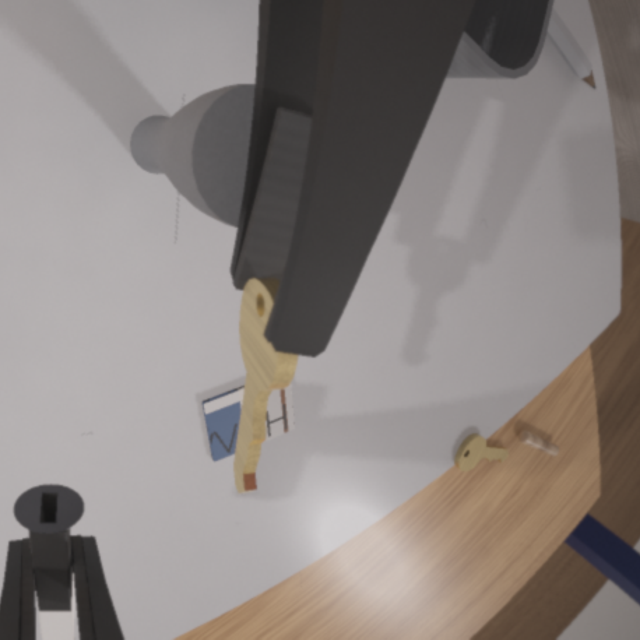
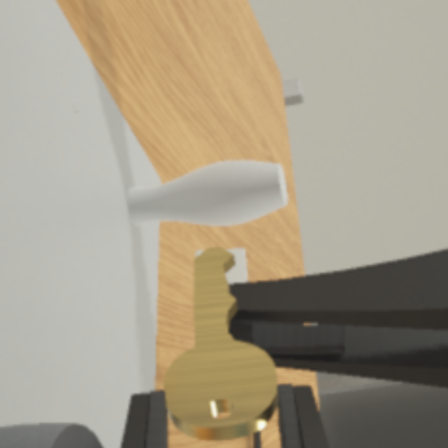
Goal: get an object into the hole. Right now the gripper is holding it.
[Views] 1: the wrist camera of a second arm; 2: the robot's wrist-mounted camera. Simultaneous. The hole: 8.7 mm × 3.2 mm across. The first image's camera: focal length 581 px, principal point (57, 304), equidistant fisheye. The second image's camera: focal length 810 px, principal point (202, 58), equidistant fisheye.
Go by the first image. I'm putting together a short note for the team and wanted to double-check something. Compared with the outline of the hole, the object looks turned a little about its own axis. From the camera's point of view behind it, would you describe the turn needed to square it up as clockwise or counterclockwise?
Clockwise
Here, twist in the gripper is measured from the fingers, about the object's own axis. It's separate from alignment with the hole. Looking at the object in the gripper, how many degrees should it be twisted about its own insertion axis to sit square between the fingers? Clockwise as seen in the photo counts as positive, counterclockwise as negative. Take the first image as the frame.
5°
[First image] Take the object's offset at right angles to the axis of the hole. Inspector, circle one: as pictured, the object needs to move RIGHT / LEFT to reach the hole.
Left
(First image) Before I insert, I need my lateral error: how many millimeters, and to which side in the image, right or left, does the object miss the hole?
38.2 mm, right
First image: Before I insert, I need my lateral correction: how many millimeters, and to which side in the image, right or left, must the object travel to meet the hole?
38.2 mm, left
